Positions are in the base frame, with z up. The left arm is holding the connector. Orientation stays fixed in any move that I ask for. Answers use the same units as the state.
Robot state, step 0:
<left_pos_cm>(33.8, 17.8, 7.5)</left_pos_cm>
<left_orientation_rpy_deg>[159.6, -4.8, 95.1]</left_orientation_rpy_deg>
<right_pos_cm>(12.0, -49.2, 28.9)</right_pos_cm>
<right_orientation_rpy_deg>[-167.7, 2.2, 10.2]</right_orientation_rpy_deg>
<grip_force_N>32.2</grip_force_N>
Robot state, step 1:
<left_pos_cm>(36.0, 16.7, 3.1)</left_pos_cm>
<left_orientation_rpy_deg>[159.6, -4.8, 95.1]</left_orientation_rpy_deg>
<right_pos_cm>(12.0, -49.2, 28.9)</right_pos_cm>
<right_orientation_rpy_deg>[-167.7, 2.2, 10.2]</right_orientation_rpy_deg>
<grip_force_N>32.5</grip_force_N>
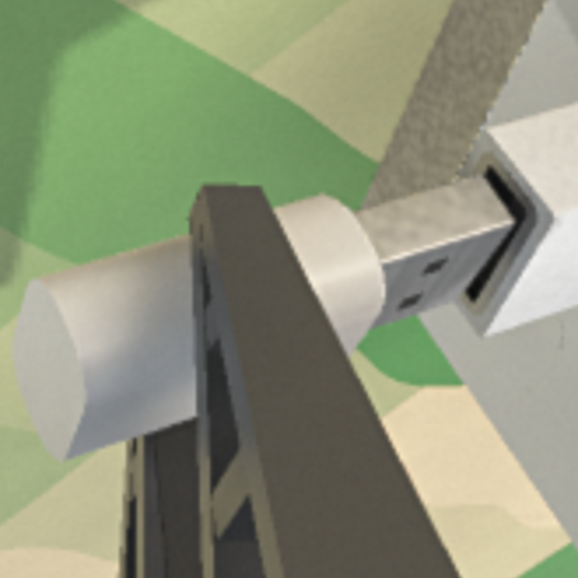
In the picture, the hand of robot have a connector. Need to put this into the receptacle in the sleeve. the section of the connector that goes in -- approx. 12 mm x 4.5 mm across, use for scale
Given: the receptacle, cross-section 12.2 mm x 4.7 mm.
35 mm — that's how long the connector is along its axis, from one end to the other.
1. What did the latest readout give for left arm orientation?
[159.6, -4.8, 95.1]
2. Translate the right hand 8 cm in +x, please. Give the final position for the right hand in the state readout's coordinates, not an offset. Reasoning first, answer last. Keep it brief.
Now at (12.0, -49.2, 28.9)
Move by (8.0, 0.0, 0.0)
x: 12.0 + 8.0 = 20.0
y: -49.2 + 0.0 = -49.2
z: 28.9 + 0.0 = 28.9
So: (20.0, -49.2, 28.9)
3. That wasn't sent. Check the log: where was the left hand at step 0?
(33.8, 17.8, 7.5)
